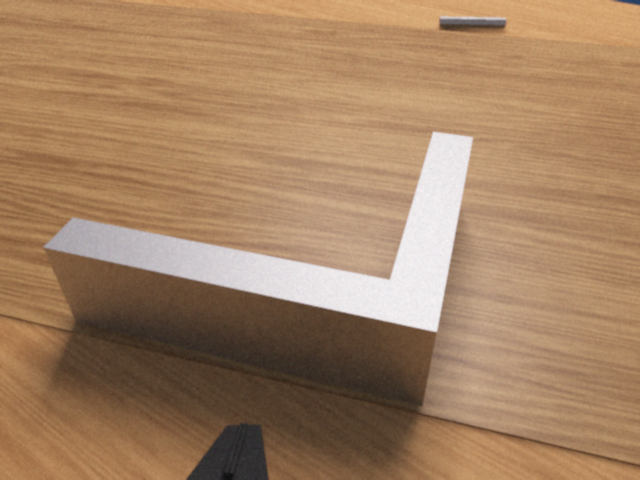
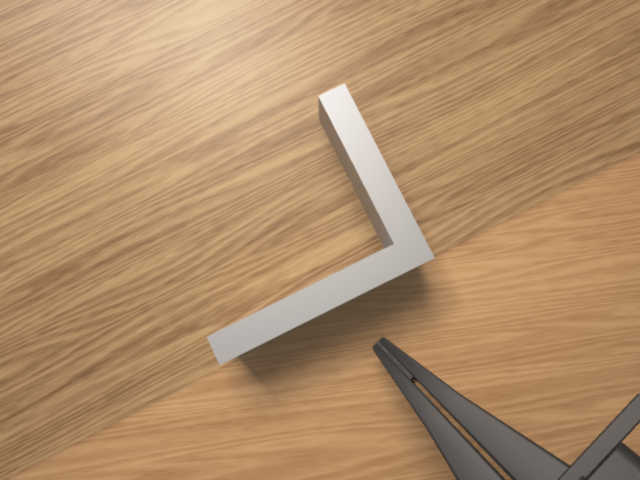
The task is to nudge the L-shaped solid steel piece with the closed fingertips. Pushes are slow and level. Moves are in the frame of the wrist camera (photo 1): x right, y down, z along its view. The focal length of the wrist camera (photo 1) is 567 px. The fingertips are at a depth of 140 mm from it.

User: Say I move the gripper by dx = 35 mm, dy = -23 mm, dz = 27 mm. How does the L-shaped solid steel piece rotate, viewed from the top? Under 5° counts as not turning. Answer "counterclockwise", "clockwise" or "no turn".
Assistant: counterclockwise
